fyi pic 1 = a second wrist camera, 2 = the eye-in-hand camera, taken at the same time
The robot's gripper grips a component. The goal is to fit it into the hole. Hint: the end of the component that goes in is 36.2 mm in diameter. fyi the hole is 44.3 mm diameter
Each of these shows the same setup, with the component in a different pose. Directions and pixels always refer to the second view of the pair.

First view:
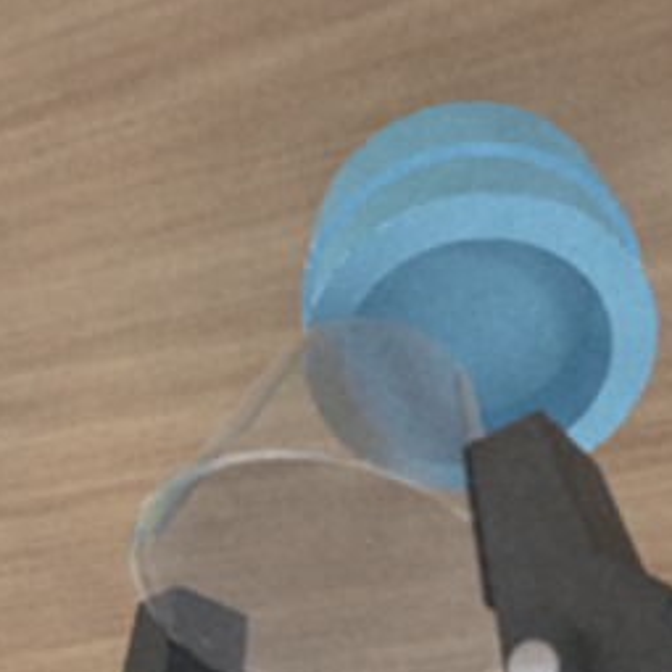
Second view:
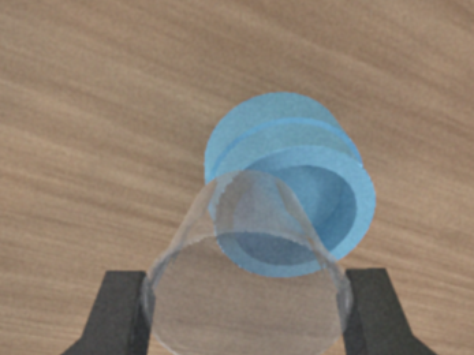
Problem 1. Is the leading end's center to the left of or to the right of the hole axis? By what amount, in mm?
15.9 mm left
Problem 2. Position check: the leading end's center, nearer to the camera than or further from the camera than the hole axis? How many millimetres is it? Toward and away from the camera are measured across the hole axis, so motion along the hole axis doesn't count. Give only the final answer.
9.9 mm nearer
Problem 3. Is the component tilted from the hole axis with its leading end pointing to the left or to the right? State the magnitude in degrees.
6° right
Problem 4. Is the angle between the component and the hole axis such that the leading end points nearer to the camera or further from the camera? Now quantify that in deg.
5° further
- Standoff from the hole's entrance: 4.5 mm

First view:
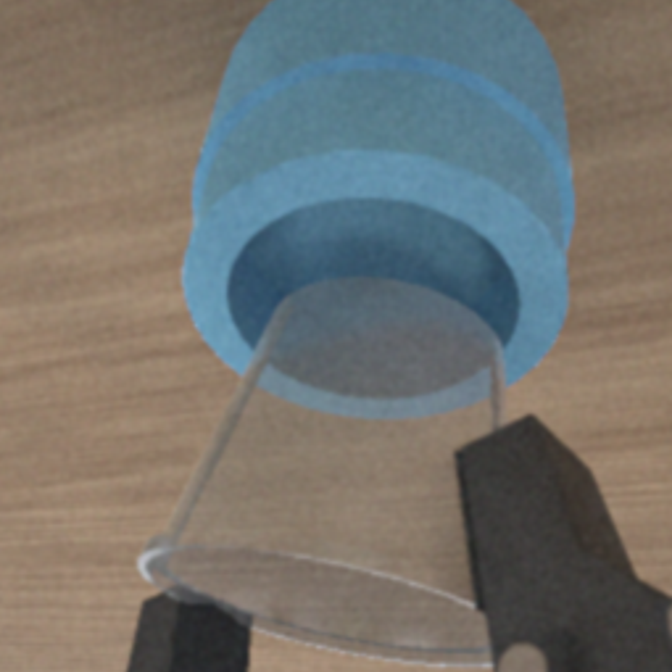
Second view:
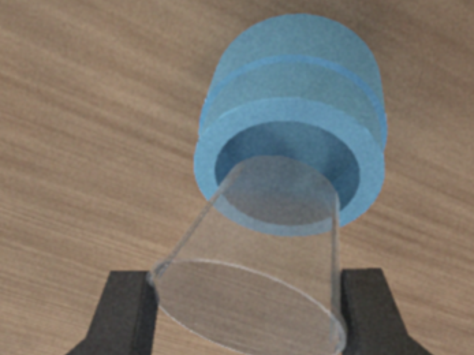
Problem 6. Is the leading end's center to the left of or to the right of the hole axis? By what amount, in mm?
0.8 mm left
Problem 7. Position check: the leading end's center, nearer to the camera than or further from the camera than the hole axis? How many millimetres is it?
4.9 mm further
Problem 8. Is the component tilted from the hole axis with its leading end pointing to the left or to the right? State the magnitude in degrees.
9° right
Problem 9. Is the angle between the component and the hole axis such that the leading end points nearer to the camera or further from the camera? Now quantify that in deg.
1° nearer
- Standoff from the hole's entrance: 3.8 mm

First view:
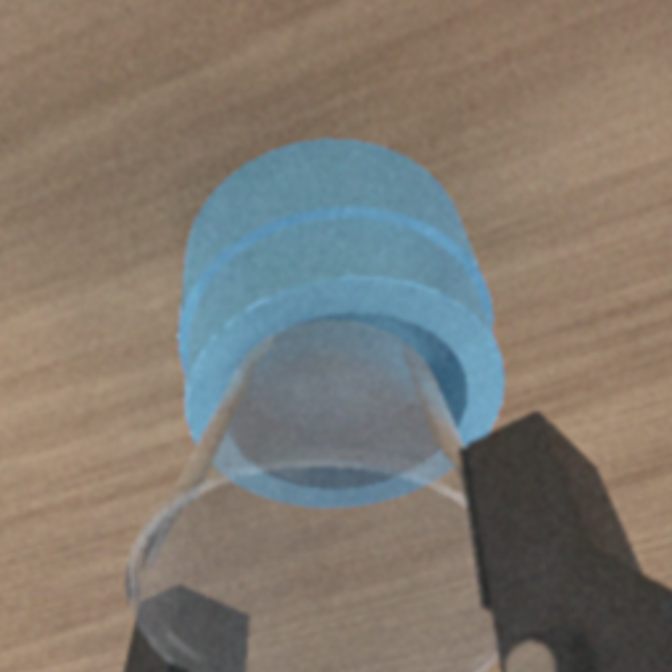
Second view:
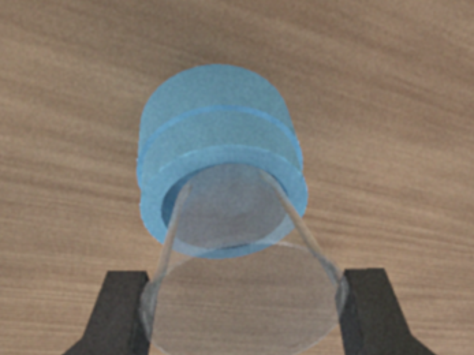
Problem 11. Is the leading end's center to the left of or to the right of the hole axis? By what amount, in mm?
1.7 mm right
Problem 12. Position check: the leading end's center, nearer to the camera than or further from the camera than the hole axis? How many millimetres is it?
5.9 mm nearer
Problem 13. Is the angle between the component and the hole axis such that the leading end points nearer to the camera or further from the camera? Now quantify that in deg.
10° further
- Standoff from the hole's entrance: 5.1 mm

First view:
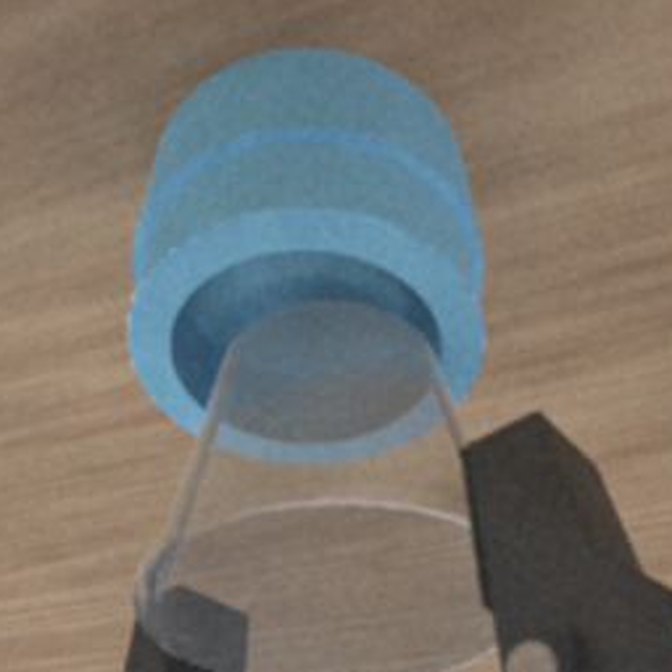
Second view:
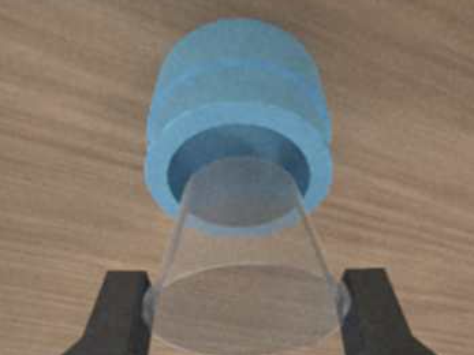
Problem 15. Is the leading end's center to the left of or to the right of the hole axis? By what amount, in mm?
0.6 mm right
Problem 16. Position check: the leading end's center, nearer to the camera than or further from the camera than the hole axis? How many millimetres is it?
5.1 mm further
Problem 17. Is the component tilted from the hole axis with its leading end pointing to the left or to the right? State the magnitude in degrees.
2° left
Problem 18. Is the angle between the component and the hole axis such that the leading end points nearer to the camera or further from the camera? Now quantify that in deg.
1° further
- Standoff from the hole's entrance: 2.4 mm

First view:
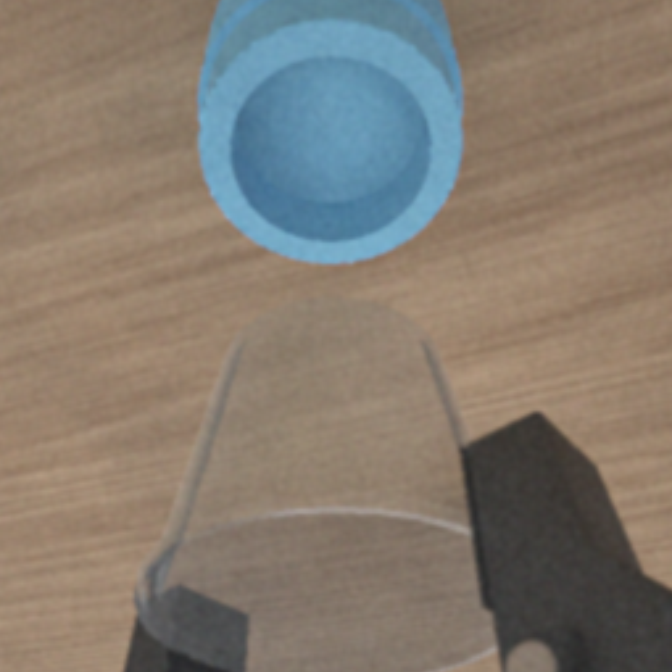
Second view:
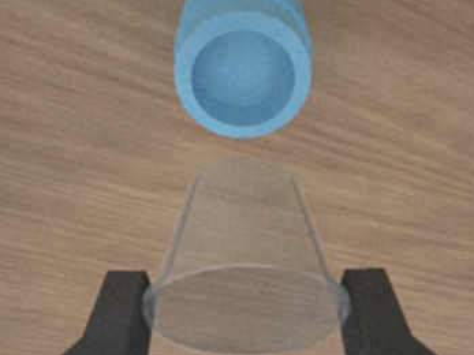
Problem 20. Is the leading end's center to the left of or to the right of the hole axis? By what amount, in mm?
0.0 mm
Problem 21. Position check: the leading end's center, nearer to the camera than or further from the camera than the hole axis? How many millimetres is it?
0.0 mm
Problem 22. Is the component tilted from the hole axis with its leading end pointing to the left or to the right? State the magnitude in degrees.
0°
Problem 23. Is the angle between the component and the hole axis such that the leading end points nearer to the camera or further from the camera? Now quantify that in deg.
0°
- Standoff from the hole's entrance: 66.7 mm
